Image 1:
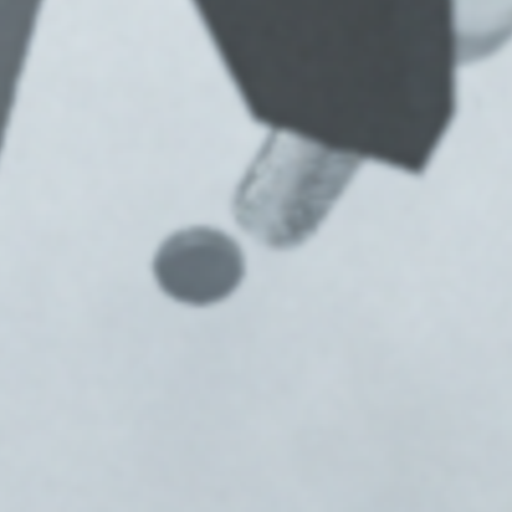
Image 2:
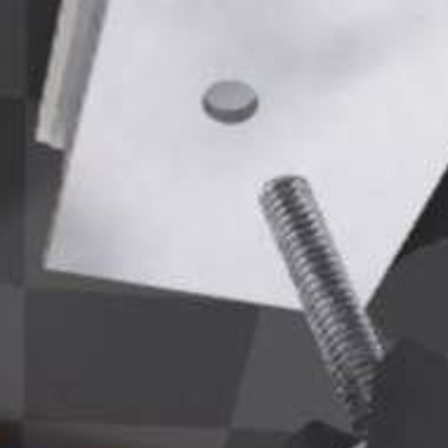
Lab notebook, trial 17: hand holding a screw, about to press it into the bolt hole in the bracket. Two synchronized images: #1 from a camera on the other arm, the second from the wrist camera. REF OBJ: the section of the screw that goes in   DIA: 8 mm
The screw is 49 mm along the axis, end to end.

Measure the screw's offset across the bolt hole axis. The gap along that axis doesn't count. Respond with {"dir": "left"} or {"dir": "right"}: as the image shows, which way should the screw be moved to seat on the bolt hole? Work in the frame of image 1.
{"dir": "left"}
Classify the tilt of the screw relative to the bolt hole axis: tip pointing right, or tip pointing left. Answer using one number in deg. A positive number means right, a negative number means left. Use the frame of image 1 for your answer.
-16
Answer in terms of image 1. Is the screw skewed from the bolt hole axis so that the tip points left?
Yes
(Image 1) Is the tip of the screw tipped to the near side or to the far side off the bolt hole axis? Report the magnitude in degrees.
Far side, 9°
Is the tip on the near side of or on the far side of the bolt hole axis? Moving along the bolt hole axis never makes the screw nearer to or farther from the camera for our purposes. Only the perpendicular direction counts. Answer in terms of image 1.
Near side
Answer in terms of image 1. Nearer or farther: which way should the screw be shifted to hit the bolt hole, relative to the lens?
Farther
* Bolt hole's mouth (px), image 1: [199, 265]
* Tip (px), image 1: [275, 209]
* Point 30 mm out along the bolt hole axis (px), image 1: [184, 64]
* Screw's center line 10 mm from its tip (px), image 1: [307, 160]
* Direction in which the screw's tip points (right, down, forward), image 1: [-0.32, 0.23, 0.92]
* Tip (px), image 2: [282, 189]
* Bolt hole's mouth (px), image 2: [230, 102]
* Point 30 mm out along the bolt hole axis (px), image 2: [241, 253]
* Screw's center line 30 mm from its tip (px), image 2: [357, 365]
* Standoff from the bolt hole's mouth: 14.1 mm
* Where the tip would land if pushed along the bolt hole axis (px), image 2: [275, 123]
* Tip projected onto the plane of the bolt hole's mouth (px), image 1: [278, 298]
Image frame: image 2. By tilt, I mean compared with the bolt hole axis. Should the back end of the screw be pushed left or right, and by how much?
Left, 15°
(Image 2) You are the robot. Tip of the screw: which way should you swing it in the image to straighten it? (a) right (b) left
a
